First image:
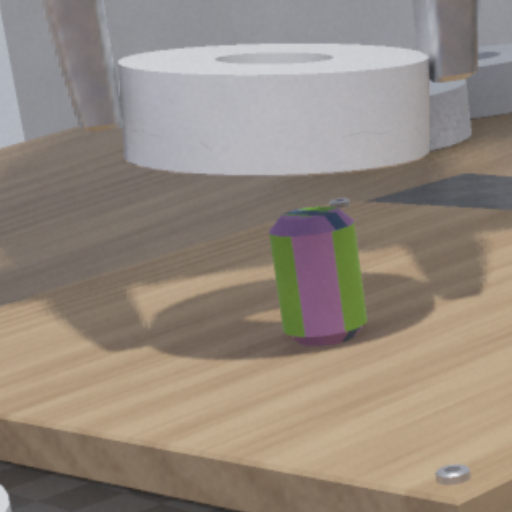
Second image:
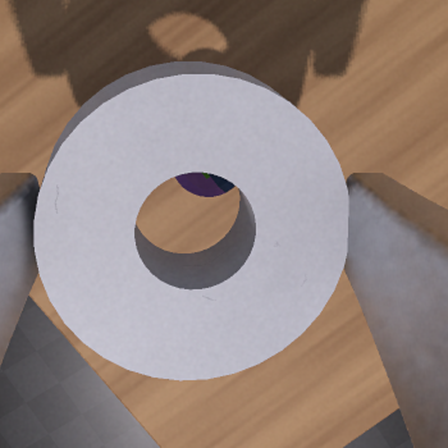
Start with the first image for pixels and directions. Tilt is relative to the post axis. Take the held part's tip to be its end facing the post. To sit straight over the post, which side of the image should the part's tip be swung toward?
Right
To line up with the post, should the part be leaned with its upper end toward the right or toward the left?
Its upper end should be leaned toward the left.
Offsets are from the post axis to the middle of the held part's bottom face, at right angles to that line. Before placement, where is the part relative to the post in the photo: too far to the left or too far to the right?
It's too far to the left.
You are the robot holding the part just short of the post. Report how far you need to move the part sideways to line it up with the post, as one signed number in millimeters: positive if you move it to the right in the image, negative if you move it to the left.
+3 mm
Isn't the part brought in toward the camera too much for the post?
Yes
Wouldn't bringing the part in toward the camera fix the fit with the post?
No
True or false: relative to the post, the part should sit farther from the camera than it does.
True
